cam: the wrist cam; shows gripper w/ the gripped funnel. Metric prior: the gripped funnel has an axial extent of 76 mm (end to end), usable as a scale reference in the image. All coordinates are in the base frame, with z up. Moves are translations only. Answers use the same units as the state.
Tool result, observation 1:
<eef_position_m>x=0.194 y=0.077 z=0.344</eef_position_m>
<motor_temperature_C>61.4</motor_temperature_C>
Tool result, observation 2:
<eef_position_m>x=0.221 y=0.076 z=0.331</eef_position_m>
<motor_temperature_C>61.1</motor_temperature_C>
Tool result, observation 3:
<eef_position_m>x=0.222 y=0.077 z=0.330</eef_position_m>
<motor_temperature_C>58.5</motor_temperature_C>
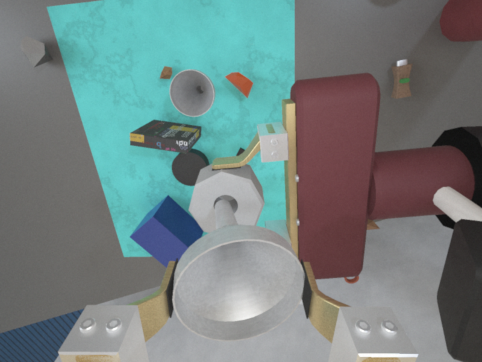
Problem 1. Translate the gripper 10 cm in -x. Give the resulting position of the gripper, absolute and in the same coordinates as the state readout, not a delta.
x=0.122 y=0.077 z=0.330
